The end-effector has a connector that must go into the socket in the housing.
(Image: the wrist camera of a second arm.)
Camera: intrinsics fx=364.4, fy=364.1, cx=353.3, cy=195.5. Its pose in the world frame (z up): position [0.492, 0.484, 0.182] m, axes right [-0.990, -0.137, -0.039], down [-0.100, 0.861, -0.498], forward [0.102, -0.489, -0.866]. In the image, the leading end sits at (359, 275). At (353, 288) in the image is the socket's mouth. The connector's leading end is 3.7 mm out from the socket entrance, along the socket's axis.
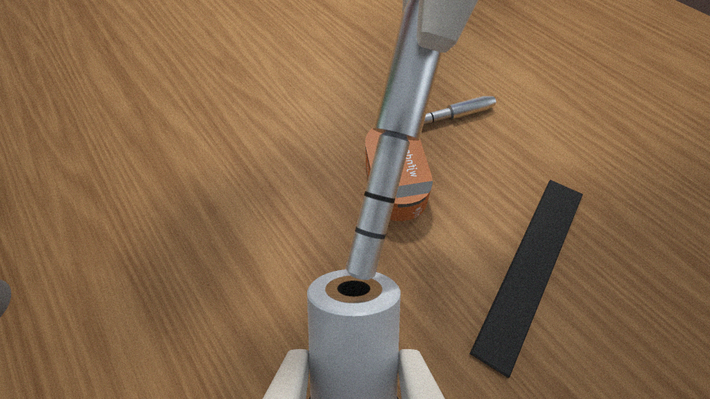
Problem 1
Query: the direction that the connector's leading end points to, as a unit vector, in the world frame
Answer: [0.15, 0.83, -0.54]

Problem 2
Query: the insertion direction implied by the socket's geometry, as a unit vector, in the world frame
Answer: [-0.07, 0.72, -0.69]

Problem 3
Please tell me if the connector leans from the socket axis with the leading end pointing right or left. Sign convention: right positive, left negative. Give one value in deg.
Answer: -14

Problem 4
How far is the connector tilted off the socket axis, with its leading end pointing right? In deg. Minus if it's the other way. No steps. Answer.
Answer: -14

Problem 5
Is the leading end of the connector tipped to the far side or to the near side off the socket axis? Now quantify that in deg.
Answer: 9 degrees to the near side

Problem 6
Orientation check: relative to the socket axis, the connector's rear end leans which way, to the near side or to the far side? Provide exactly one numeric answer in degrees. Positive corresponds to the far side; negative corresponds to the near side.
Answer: 9

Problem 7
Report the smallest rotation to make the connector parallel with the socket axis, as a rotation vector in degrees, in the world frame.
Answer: [-11, 8, 10]

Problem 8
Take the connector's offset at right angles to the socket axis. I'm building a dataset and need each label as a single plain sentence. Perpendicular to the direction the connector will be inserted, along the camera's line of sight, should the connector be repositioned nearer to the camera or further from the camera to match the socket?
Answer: It should be repositioned further from the camera.

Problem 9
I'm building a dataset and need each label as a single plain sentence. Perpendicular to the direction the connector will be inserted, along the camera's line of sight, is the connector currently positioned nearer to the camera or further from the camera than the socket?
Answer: It is positioned nearer to the camera.

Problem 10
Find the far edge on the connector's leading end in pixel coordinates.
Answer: (358, 272)

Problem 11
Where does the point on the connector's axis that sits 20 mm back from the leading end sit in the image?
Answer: (383, 182)

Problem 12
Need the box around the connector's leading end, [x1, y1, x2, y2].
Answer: [348, 271, 369, 279]

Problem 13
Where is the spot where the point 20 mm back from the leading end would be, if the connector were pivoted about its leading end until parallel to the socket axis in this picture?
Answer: (359, 181)

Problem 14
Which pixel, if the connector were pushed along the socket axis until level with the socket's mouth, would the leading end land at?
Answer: (359, 291)

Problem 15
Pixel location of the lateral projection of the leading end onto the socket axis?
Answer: (353, 272)

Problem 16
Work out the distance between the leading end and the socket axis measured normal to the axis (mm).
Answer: 2

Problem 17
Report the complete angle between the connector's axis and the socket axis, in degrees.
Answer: 17
